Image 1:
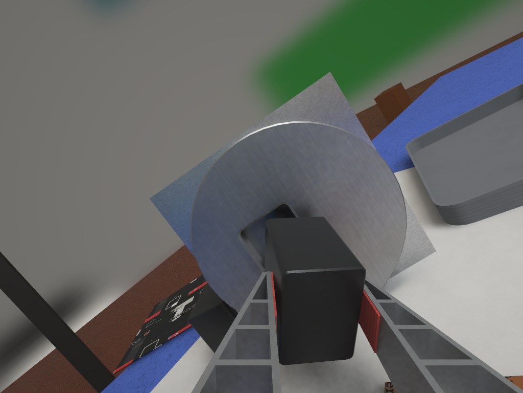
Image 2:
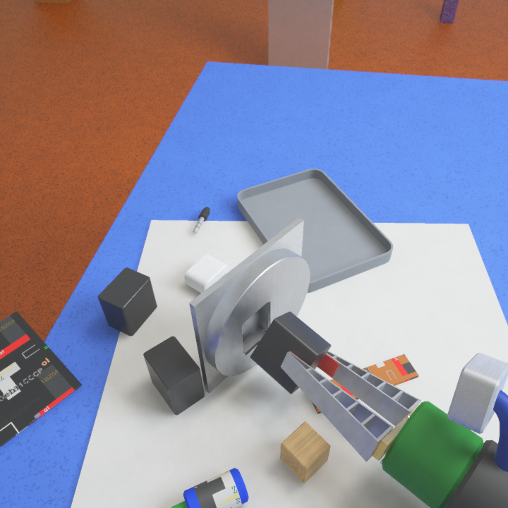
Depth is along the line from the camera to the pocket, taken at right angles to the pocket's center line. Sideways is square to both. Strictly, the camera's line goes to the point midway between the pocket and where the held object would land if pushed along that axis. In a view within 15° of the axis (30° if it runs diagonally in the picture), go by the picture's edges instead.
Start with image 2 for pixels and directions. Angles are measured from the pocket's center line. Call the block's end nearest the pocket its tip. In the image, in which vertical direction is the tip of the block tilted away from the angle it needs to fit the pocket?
Up
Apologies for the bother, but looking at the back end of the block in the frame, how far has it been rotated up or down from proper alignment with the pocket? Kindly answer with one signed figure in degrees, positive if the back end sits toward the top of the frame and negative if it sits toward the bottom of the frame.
-4°
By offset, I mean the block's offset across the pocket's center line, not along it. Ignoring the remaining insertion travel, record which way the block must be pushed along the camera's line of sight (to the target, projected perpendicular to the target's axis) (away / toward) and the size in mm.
Toward, 4 mm
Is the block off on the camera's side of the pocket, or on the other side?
the other side
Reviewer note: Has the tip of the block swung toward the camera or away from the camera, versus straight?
The tip has swung 9° toward the camera.
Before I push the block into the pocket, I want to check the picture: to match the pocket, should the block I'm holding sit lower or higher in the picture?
lower
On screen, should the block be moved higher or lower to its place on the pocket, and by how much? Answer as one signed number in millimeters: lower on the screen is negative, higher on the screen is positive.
-4 mm
